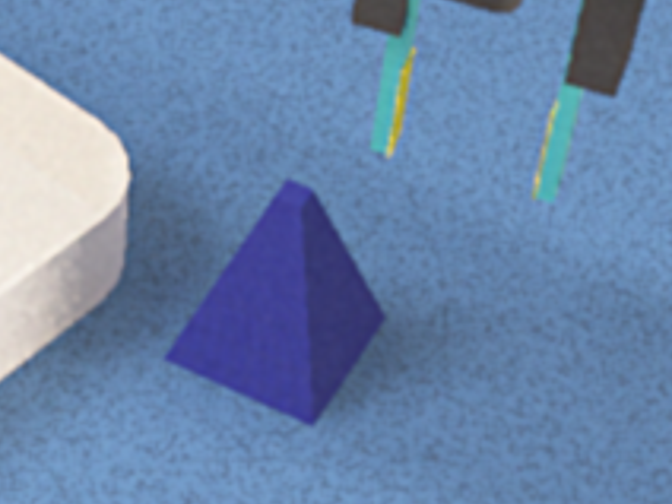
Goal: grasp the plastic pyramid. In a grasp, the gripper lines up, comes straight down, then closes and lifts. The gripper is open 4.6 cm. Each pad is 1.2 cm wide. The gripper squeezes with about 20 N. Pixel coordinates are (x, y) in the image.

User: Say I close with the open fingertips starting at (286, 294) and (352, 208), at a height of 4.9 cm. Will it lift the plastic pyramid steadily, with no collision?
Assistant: Yes
